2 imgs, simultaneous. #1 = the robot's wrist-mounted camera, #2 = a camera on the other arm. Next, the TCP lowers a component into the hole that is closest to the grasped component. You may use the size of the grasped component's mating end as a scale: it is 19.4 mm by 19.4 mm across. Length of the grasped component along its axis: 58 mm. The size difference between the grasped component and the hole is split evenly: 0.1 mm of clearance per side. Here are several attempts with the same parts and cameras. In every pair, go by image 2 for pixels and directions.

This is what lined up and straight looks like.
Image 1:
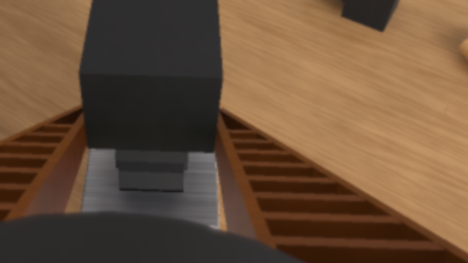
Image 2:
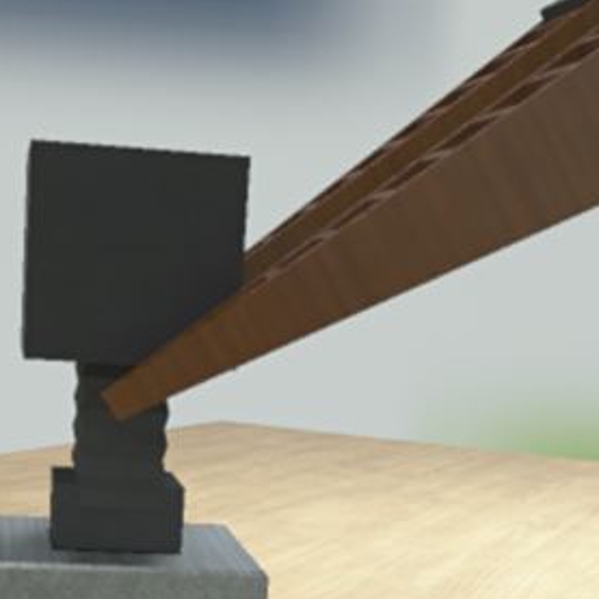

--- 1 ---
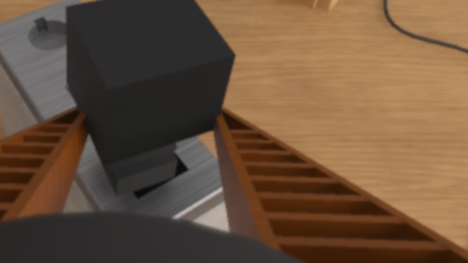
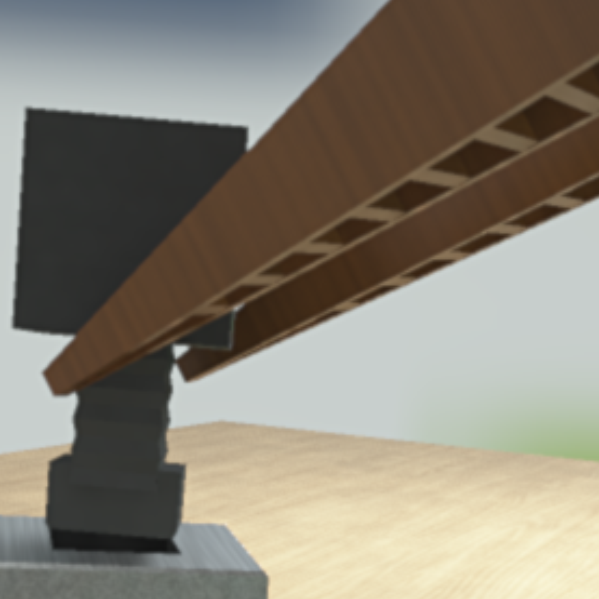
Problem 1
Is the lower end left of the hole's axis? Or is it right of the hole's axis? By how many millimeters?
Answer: right, 0.3 mm
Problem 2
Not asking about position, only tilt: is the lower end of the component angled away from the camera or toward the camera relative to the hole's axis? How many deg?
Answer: toward, 3°
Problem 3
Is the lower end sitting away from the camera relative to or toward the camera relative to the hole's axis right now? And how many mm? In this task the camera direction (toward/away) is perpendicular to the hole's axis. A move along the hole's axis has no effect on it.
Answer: toward, 5.2 mm
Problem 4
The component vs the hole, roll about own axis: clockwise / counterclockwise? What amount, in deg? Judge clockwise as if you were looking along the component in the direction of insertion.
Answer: clockwise, 9°
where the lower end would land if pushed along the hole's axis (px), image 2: x=114, y=546

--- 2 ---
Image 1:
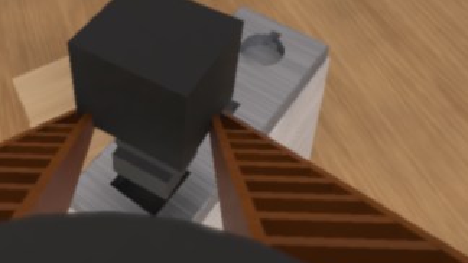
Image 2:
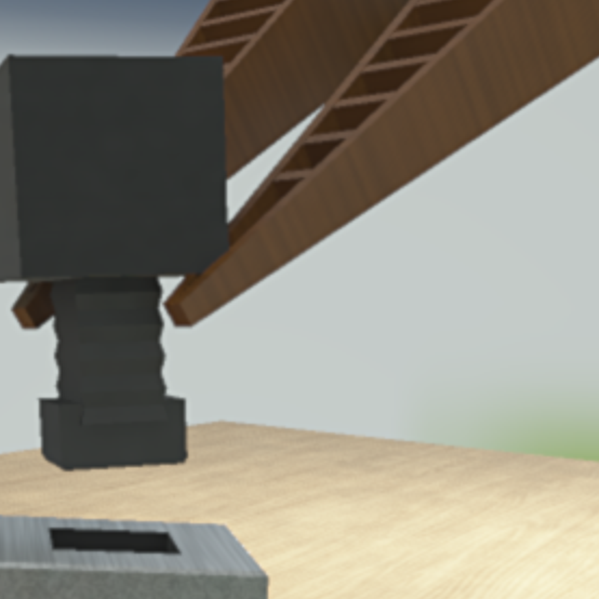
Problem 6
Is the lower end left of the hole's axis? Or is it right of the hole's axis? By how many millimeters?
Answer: left, 0.6 mm
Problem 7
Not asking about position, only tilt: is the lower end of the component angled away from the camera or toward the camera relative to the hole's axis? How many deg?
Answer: toward, 1°
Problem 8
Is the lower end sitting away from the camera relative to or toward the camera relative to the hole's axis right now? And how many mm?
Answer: away, 3.2 mm
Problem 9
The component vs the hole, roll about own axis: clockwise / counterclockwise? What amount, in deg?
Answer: counterclockwise, 7°
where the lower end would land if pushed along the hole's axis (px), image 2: x=109, y=536

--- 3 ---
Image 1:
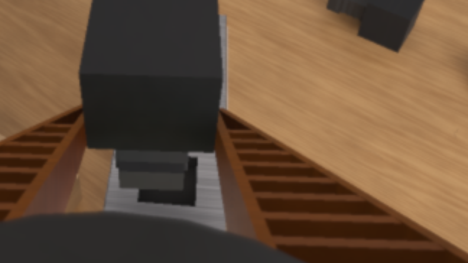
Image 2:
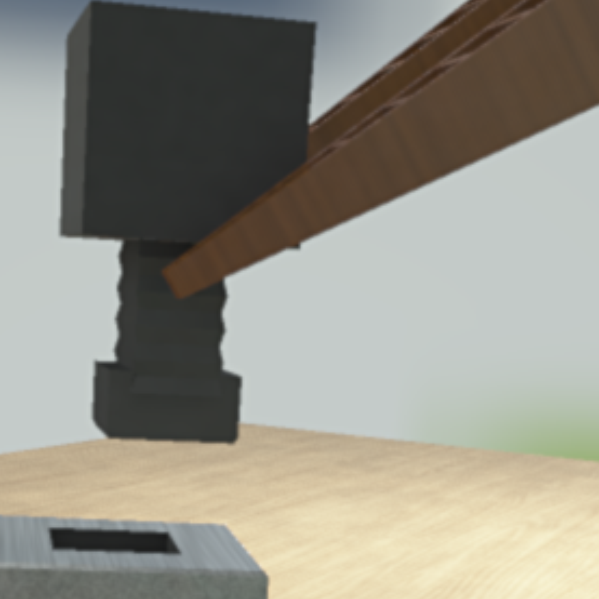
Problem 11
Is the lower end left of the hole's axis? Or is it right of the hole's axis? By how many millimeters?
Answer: right, 6.7 mm
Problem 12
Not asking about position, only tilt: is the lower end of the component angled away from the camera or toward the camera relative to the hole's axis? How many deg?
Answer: 0°
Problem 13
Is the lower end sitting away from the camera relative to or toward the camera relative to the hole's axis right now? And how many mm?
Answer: toward, 4.5 mm
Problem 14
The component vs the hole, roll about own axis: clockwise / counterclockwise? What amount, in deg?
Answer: counterclockwise, 3°
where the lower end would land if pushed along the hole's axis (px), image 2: x=156, y=548

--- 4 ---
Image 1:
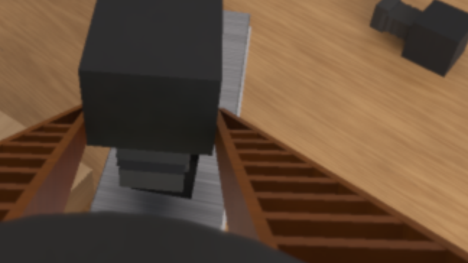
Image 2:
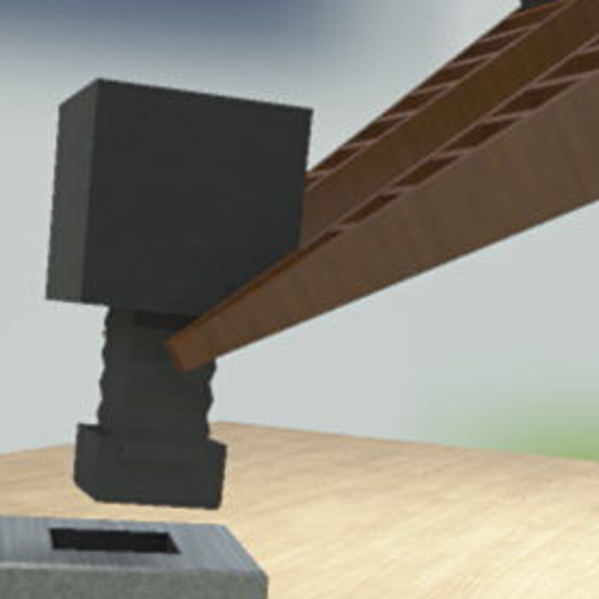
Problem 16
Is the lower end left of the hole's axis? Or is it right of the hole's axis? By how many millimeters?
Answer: right, 4.5 mm
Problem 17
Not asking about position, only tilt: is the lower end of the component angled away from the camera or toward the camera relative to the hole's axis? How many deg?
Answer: toward, 1°
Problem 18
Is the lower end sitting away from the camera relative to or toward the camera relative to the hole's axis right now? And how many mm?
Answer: toward, 2.9 mm
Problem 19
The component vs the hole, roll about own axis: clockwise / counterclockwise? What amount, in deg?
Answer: counterclockwise, 7°
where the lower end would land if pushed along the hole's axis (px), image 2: x=142, y=545
